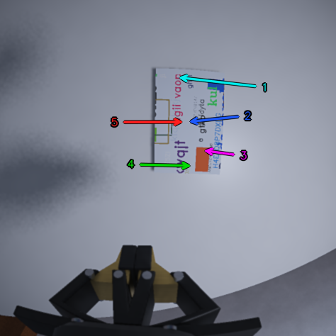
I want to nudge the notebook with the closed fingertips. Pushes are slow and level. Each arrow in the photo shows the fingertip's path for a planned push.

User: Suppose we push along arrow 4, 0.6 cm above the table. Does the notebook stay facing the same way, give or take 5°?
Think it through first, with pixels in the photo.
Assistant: The push goes from (140, 164) to (188, 165).
In the photo, it goes mostly right.
The center of mass is at (189, 121).
The push's line passes below the center of mass.
Pushing right, below the center of mass, turns it counterclockwise.
Answer: No.
